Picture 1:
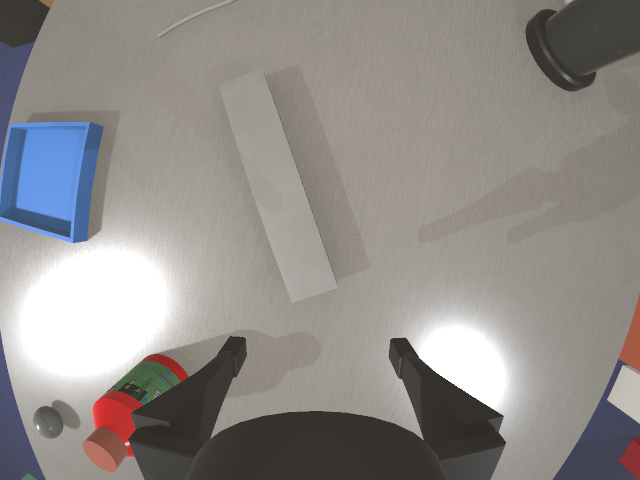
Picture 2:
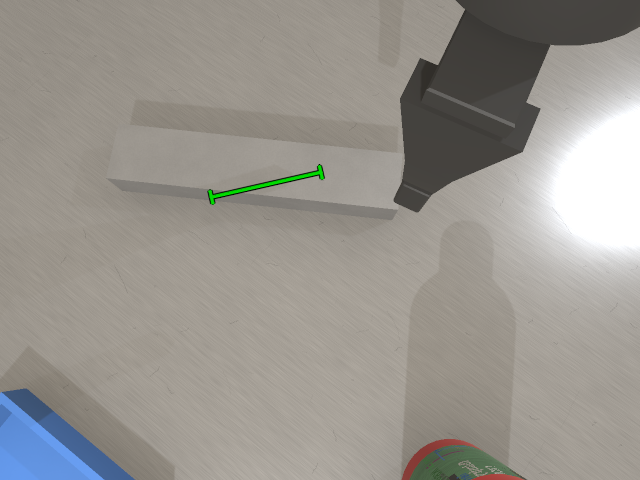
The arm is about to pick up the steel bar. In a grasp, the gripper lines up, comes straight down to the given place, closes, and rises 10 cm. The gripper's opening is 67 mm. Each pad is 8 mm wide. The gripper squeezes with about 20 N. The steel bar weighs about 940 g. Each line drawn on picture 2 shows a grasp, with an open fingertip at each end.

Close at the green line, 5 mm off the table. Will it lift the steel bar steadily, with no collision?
No

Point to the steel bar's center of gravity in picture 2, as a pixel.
(257, 172)
